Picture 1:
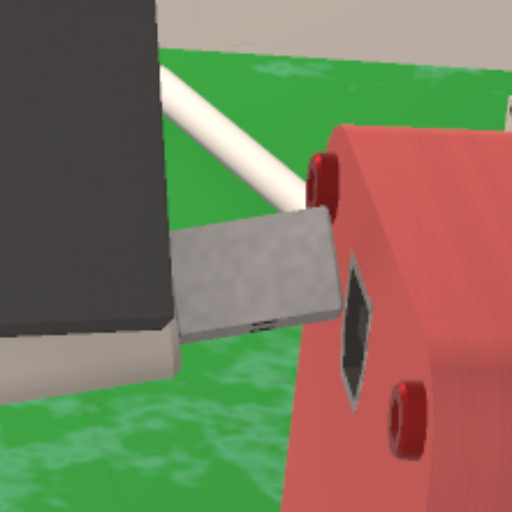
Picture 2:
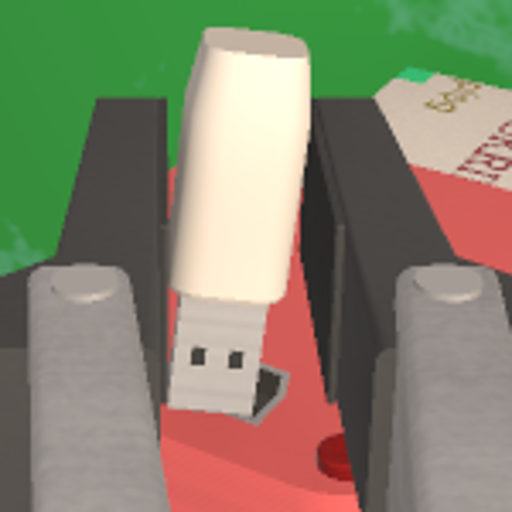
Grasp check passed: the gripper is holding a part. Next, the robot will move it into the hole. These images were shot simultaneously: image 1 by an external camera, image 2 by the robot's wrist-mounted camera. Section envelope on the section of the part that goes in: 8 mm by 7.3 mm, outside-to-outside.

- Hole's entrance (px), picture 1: [354, 336]
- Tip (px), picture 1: [333, 263]
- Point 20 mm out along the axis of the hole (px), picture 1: [79, 325]
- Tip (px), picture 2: [207, 396]
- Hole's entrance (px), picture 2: [236, 385]
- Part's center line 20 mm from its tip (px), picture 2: [234, 200]
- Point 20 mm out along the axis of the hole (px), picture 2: [238, 209]
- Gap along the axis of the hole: 2.1 mm
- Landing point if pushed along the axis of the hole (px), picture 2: [207, 414]
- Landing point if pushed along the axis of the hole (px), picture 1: [363, 264]
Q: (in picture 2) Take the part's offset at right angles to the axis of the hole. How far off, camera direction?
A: 4.9 mm too close to the camera.
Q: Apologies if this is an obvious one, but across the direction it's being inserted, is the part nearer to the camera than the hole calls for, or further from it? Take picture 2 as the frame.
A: nearer
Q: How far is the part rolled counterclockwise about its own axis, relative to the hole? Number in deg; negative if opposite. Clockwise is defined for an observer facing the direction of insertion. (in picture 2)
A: 33
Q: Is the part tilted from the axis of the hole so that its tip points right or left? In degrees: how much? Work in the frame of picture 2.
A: 7° left
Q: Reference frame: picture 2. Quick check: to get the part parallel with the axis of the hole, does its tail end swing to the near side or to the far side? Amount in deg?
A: 11° to the near side
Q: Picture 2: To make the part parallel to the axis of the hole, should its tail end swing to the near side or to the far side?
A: Near side
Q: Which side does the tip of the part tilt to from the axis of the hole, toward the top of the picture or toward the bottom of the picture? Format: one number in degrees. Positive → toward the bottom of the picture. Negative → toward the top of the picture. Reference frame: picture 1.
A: -12
